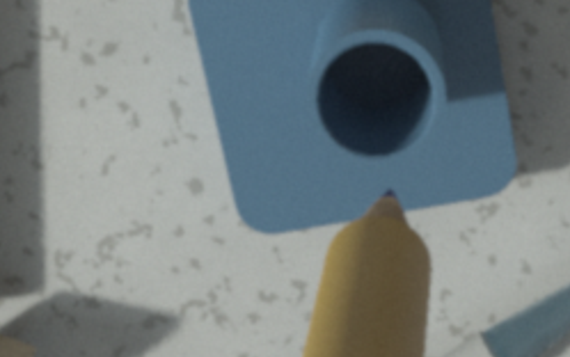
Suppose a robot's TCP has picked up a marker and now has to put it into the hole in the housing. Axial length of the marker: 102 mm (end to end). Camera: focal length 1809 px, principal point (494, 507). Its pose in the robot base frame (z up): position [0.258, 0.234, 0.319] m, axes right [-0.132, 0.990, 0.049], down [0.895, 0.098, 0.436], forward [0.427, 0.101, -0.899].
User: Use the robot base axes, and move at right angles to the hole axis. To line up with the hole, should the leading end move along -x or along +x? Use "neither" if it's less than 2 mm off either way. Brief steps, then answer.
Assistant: Move right ≈ -2.0 mm, along [-0.13, 0.99, 0.00]
Move toward the bottom of the picture ≈ -4.7 mm, along [0.99, 0.13, 0.00]
x: -2.0 × -0.13 + -4.7 × 0.99 = -4.4 mm
Answer: -x
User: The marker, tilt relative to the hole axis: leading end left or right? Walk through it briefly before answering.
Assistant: Leading end at (389, 193)
50 mm back along its center line: (367, 339)
If it were straight, that would be at (388, 320)
The difference has a component of 22.3 px left
At about 9.09 px/mm, that's 22.3 / 9.09 = 2.5 mm
Its tail end leans asin(2.5 / 50) = 3° that way, so its leading end points right
Answer: Right
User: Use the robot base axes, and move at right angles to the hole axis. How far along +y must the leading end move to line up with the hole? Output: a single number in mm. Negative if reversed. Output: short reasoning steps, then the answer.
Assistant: Move right ≈ -2.0 mm, along [-0.13, 0.99, 0.00]
Move toward the bottom of the picture ≈ -4.7 mm, along [0.99, 0.13, 0.00]
y: -2.0 × 0.99 + -4.7 × 0.13 = -2.6 mm
Answer: -2.6
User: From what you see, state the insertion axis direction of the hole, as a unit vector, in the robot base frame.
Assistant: [0.00, 0.00, -1.00]
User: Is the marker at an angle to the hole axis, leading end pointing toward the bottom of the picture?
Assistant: No
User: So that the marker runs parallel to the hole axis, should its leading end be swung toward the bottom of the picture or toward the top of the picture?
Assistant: Down
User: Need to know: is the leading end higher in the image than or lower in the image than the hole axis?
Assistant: Lower
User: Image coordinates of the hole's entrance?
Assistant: (376, 100)
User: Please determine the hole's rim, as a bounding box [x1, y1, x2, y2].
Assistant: [319, 42, 433, 156]
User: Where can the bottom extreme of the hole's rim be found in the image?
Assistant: (377, 156)
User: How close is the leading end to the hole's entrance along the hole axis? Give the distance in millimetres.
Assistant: Unclear when looking along the axis: roughly 16 to 45 mm. A look from the side would help.
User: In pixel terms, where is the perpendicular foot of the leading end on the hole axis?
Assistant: (373, 159)
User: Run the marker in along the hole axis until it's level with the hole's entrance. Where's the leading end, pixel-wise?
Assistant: (390, 130)
